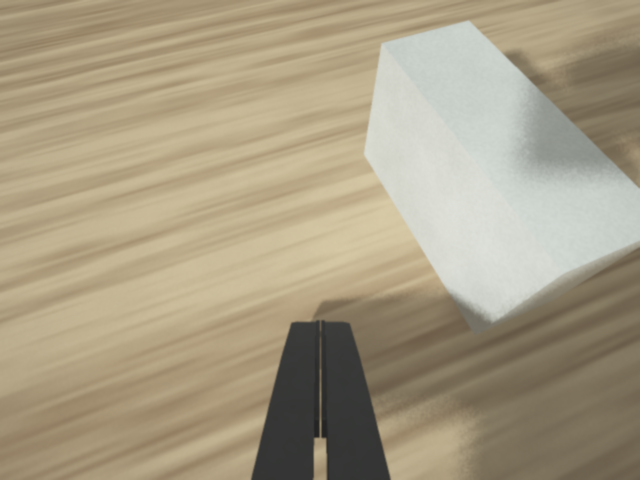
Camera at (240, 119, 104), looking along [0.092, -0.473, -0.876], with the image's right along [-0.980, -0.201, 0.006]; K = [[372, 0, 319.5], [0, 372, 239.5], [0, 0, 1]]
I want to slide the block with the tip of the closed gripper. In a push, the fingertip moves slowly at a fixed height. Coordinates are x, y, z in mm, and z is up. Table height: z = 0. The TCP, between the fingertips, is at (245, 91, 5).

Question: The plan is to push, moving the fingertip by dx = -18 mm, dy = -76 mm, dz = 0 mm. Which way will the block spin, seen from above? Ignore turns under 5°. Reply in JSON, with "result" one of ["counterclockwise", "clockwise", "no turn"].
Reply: {"result": "clockwise"}

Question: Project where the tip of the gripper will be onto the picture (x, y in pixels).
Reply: (410, 135)

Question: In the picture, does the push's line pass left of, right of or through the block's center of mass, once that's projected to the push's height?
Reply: Left of it
